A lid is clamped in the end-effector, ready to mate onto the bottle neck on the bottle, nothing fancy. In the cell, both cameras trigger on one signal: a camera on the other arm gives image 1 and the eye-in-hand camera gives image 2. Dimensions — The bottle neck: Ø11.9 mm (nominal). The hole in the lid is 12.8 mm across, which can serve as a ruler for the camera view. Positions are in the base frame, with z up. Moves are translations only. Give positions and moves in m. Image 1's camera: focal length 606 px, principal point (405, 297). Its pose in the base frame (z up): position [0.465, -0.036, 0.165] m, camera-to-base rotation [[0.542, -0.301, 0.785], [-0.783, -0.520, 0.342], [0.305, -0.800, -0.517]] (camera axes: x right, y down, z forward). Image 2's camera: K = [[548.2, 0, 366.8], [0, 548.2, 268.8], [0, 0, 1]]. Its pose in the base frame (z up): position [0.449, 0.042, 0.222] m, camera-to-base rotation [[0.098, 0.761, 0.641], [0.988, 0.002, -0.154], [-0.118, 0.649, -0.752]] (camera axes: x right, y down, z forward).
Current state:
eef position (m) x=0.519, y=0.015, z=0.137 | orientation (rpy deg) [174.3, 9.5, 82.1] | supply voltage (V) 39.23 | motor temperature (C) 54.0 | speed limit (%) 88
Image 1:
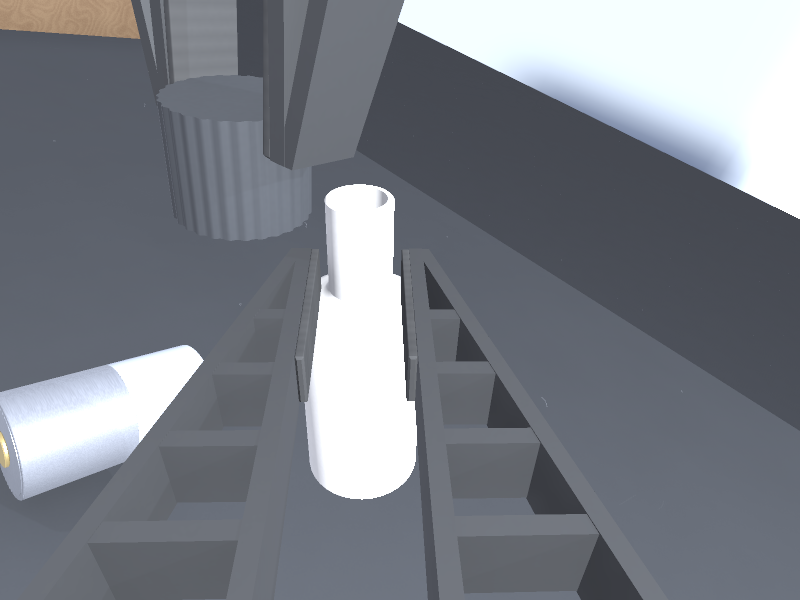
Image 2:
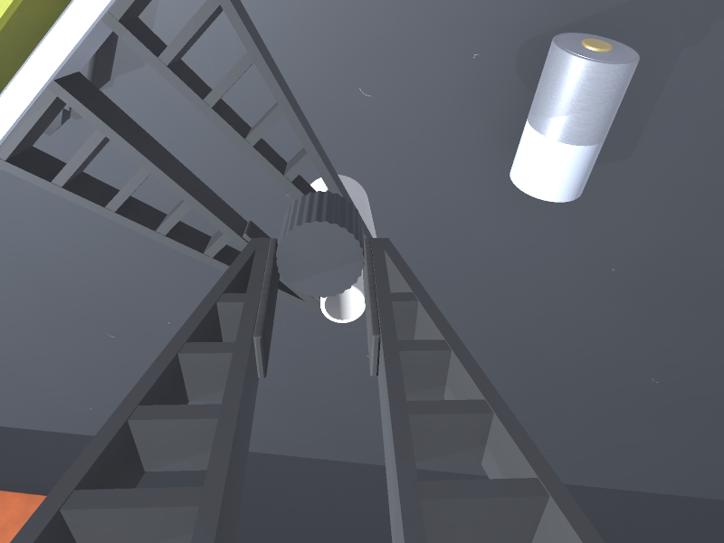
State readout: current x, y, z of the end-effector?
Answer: x=0.519, y=0.015, z=0.137

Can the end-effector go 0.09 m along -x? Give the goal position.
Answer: x=0.429, y=0.015, z=0.137
